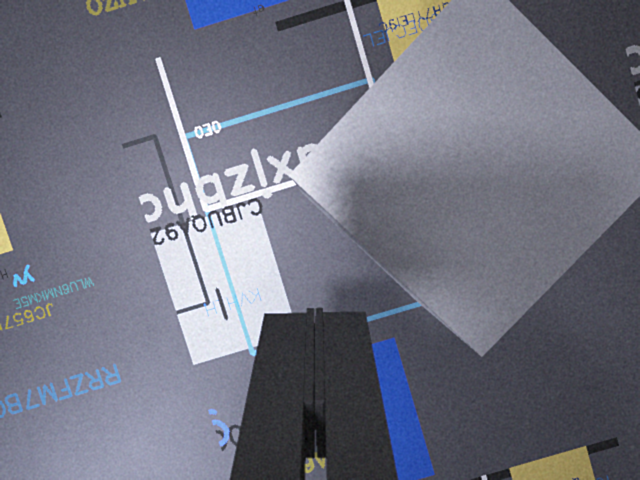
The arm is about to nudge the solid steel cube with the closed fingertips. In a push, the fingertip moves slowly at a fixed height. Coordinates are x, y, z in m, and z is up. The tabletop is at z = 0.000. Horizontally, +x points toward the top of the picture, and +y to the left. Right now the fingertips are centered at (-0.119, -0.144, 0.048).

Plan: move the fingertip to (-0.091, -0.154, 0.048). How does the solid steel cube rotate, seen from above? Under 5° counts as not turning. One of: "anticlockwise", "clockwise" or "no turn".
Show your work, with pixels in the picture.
The push goes from (315, 332) to (364, 205).
In the picture, it goes mostly up.
The center of mass is at (438, 181). Projected to the push's height, it's at (468, 172).
The push's line passes left of the center of mass.
Pushing up, left of the center of mass, turns it clockwise.
Answer: clockwise

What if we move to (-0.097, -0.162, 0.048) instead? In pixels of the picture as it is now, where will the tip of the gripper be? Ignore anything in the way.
(401, 233)

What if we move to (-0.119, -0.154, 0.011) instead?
(348, 297)

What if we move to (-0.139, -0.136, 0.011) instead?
(292, 358)

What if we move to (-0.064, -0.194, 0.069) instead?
(625, 33)
